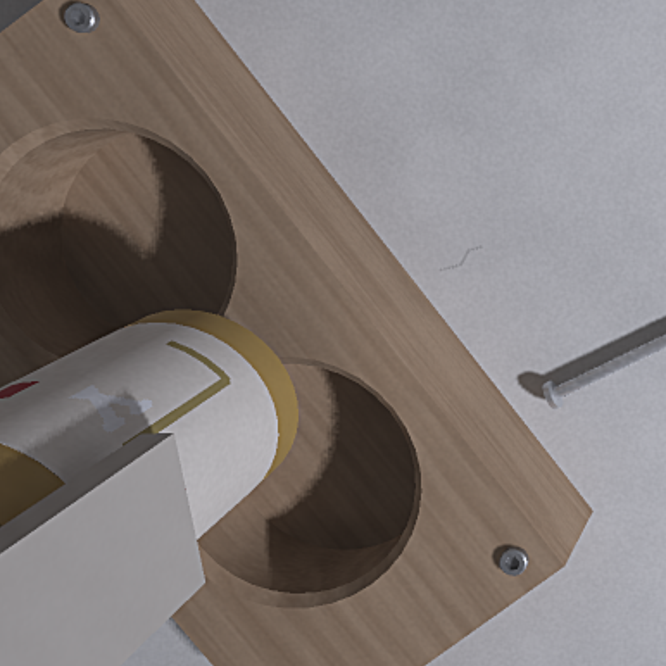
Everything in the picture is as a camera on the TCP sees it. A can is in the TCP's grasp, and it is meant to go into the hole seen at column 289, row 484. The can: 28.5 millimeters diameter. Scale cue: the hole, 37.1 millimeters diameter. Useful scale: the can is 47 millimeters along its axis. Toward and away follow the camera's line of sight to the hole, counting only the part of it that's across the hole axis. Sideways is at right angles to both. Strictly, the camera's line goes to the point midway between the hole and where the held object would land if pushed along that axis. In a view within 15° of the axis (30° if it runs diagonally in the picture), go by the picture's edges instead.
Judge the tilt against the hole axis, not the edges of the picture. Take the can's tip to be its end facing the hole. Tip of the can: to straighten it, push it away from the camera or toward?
Away
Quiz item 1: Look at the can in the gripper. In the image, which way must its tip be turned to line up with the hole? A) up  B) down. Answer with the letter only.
B
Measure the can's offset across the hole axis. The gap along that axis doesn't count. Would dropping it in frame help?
Yes
